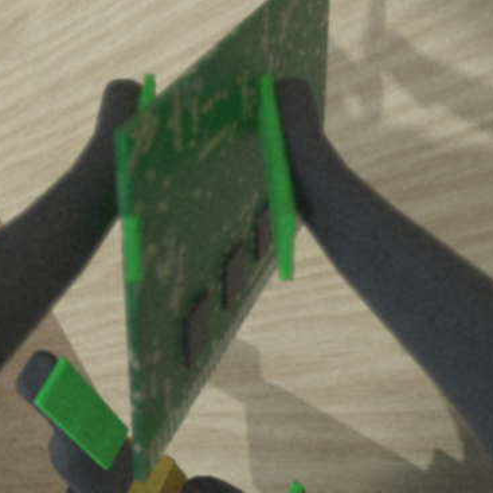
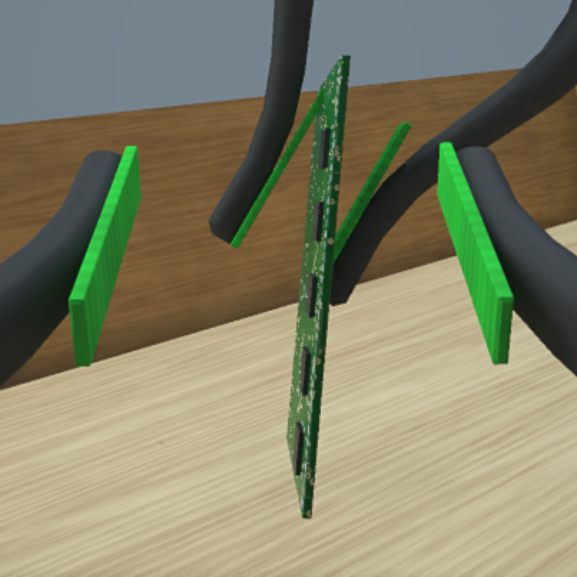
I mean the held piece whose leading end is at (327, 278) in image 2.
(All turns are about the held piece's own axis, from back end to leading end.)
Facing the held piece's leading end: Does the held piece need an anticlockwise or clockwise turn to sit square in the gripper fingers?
Clockwise
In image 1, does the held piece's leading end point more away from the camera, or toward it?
Away
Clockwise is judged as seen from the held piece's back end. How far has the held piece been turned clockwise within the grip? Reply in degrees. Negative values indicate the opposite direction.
25
